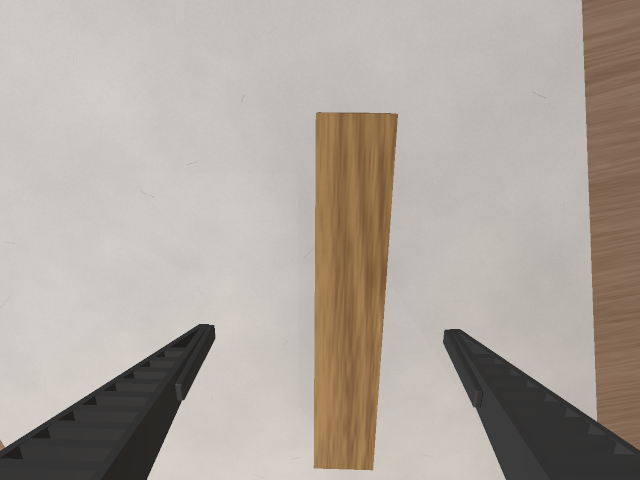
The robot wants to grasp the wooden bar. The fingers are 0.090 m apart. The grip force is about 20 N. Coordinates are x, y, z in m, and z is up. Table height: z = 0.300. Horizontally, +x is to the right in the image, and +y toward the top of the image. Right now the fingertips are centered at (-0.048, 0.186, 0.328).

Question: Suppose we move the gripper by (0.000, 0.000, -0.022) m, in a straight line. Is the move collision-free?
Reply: Yes.

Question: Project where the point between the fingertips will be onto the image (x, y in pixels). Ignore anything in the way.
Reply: (328, 307)

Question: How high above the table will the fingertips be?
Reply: 0.006 m

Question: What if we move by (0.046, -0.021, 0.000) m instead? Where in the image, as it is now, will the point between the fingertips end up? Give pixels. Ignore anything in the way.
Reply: (440, 380)
